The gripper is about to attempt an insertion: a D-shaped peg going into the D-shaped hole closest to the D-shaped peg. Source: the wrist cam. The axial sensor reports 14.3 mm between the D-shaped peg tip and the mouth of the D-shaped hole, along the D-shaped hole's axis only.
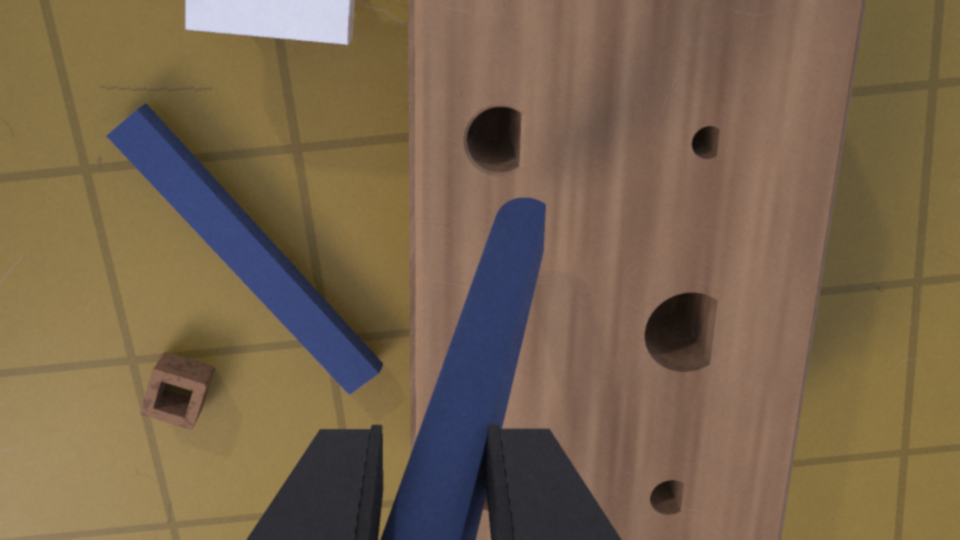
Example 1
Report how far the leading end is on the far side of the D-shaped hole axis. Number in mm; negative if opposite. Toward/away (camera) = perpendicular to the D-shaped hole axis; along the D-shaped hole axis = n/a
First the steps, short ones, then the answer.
Leading end at [526, 226], D-shaped hole at [500, 140]
Gap along the axis ≈ 14.3 mm
Pushed straight in, it lands at [520, 206]
Its miss has a component of 69.2 px away from the camera
Scale that way ≈ 4.49 px/mm
Offset = 69.2 / 4.49 = 15.4 mm
Final answer: 15.4

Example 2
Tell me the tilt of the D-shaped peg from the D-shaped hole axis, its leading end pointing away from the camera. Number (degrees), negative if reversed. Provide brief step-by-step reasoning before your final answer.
Leading end at [526, 226]
50 mm back along its center line: [485, 369]
If it were straight, that would be at [555, 326]
The difference has a component of 26.5 px away from the camera
At about 5.84 px/mm, that's 26.5 / 5.84 = 4.5 mm
Its back end leans asin(4.5 / 50) = 5° that way, so its leading end points towards the camera
Final answer: -5
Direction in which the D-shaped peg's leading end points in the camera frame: [0.18, -0.48, 0.86]
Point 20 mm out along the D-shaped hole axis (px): [507, 163]
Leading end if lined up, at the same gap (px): [505, 156]
